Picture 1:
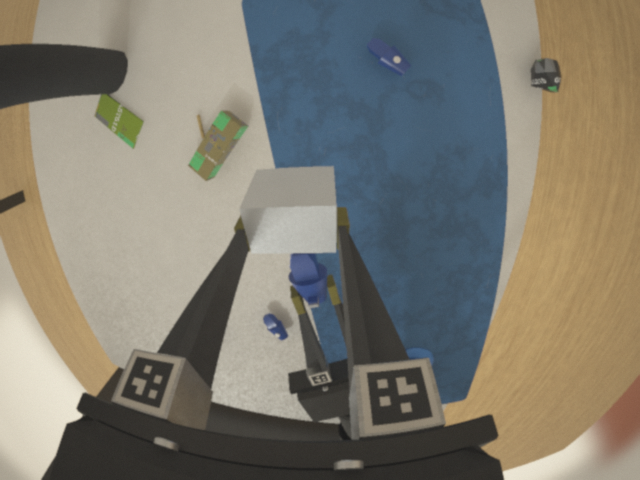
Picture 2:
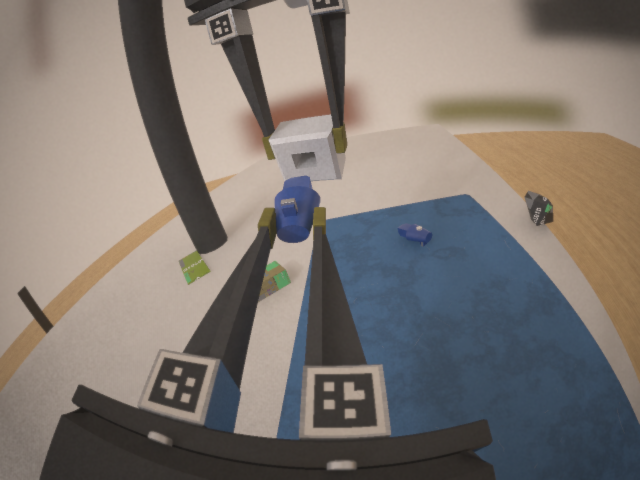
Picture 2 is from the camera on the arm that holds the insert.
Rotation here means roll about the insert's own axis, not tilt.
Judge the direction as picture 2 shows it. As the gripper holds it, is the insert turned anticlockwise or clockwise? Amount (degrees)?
9° anticlockwise

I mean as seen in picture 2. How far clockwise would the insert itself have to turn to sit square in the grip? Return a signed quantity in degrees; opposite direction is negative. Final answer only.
9

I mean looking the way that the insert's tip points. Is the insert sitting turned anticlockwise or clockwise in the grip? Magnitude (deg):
9° anticlockwise
